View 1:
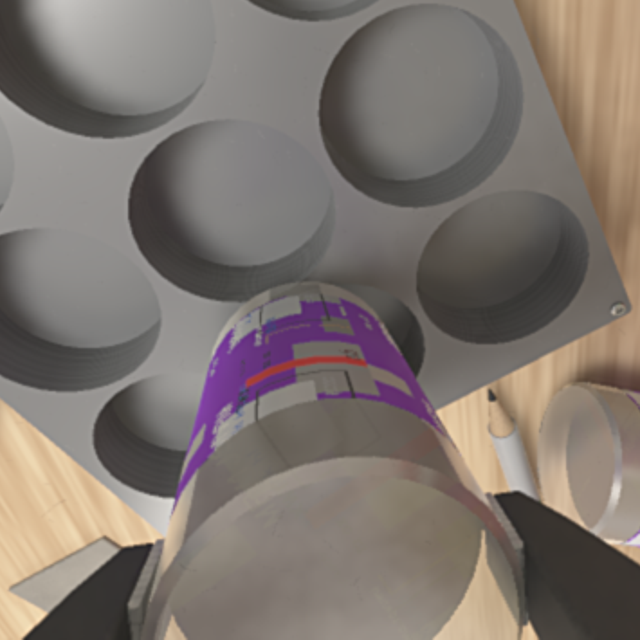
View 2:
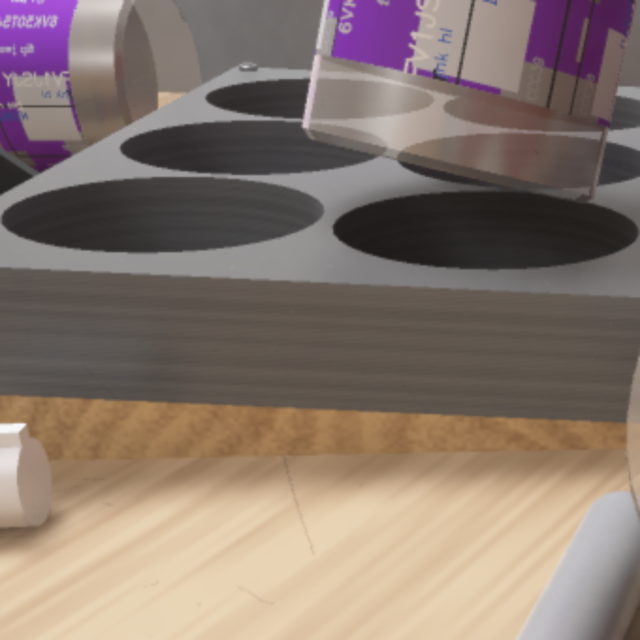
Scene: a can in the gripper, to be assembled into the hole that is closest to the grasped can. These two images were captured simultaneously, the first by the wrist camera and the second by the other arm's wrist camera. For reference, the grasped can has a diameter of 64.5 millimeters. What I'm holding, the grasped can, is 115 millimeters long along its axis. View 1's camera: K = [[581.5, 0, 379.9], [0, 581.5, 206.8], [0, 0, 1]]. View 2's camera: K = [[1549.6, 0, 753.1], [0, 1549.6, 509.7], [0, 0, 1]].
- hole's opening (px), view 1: [339, 357]
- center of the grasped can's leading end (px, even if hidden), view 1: [303, 368]
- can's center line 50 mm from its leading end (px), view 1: [314, 441]
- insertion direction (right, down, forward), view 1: [-0.15, -0.42, 0.90]
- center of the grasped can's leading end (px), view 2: [449, 171]
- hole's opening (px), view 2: [488, 227]
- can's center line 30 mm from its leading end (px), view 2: [476, 34]
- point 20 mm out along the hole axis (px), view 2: [486, 134]
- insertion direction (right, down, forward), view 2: [-0.05, 0.91, 0.42]
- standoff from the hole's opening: 0.93 cm
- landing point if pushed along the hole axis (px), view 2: [450, 213]
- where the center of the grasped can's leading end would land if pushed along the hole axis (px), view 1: [303, 351]

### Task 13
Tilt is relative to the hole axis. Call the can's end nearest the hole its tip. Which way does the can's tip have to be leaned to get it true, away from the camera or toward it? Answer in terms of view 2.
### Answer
Away

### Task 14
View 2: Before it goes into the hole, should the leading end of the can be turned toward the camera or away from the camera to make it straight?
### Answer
away

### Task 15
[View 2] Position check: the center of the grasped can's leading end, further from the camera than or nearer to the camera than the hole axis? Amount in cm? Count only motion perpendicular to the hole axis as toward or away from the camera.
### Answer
further, 1.17 cm

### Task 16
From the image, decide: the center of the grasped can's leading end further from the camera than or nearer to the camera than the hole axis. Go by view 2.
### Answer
further

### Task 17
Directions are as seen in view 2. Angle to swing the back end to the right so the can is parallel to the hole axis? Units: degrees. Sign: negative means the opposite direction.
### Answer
-13

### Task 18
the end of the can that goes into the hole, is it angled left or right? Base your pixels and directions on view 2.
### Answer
left

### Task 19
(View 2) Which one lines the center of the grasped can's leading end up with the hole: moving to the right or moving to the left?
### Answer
right

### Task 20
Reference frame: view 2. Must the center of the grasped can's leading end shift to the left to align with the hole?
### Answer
no

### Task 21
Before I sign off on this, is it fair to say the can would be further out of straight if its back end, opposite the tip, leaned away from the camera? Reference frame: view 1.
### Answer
No

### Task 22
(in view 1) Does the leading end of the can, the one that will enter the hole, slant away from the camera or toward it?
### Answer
away
